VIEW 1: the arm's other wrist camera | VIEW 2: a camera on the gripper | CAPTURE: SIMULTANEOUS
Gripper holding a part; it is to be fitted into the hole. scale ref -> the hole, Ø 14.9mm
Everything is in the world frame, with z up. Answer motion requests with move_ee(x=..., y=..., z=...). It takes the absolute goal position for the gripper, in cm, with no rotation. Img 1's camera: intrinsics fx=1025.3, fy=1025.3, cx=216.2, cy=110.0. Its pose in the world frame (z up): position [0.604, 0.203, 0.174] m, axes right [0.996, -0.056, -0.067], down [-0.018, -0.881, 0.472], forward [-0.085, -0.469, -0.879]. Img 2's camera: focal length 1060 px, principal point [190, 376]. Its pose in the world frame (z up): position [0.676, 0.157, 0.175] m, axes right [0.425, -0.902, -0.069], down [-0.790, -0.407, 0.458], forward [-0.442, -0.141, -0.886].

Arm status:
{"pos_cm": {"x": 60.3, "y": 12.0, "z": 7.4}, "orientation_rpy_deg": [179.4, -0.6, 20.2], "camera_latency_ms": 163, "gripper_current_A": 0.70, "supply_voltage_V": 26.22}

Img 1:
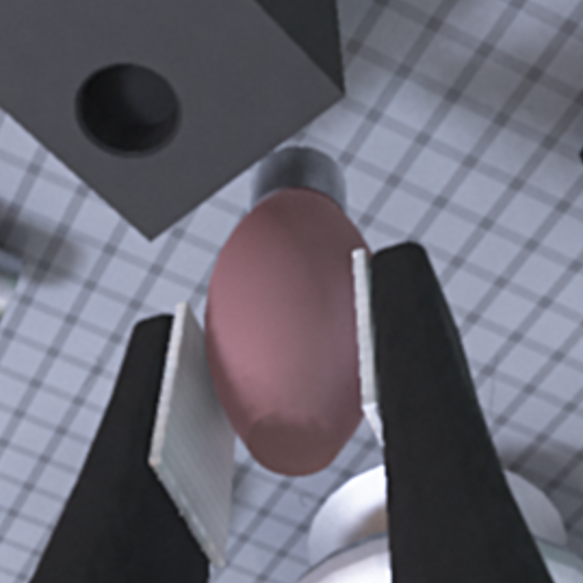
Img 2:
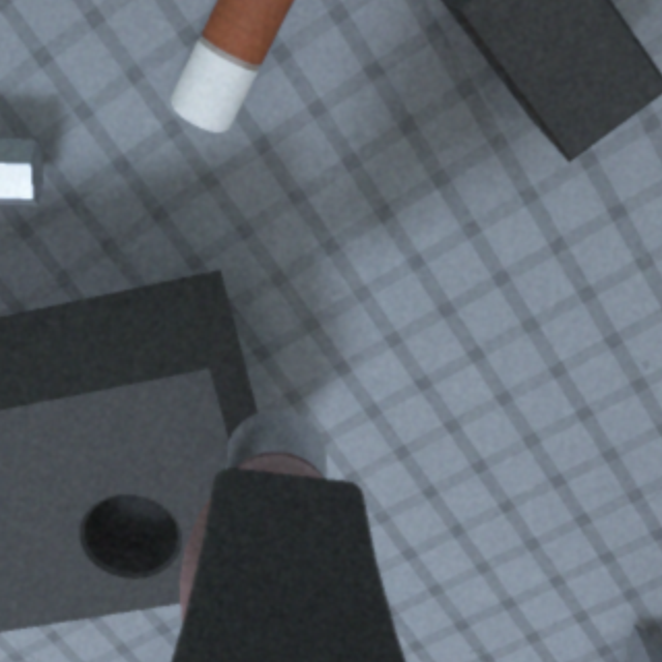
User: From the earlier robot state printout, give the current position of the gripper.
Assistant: {"x": 60.3, "y": 12.0, "z": 7.4}
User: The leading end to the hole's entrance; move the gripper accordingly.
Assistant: move_ee(x=57.8, y=13.3, z=7.3)
